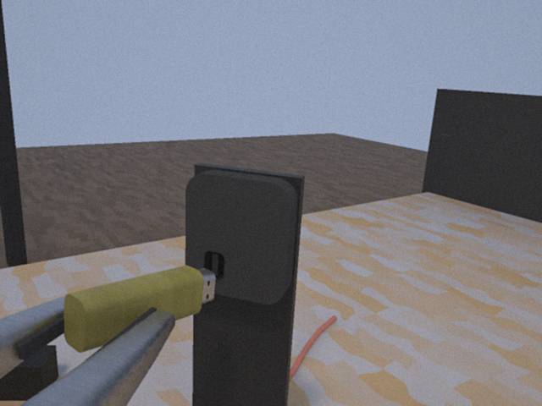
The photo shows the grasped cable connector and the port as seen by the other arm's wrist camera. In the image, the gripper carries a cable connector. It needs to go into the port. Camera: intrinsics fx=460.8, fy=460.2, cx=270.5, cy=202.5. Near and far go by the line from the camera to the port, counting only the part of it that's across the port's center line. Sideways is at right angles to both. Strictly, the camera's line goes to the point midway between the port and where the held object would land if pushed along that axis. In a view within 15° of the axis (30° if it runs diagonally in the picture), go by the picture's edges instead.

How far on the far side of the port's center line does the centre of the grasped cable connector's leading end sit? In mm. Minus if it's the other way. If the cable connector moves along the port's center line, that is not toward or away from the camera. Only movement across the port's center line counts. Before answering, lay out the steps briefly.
Tip at [207, 284], port at [214, 265]
Gap along the axis ≈ 12.5 mm
Pushed straight in, it lands at [222, 270]
Its miss has a component of 3.4 px closer to the camera
Scale that way ≈ 2.28 px/mm
Offset = 3.4 / 2.28 = 1.5 mm
Answer: -1.5

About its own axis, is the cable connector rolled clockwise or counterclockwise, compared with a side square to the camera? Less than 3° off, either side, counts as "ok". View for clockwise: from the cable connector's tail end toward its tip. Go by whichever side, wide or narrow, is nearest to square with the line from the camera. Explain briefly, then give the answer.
Across its tip, its midline runs from [206, 298] to [208, 269]
Square to the camera, that would run from [211, 299] to [203, 269]
So it's rolled about 29° clockwise
Answer: clockwise

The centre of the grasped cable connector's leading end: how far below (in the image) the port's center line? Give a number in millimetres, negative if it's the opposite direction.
3.5

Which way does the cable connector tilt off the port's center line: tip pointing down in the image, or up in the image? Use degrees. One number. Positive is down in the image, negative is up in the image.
19

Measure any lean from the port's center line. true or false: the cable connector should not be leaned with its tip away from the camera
false

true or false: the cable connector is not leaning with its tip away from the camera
true

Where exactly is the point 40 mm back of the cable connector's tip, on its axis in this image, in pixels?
[100, 315]

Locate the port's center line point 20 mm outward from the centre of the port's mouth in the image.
[187, 288]

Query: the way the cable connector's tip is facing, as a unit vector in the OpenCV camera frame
[0.63, -0.08, 0.77]

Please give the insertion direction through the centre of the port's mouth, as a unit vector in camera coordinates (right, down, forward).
[0.33, -0.24, 0.91]

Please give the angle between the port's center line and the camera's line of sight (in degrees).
34°

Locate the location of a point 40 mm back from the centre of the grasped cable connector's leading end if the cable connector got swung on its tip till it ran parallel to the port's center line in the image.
[139, 345]
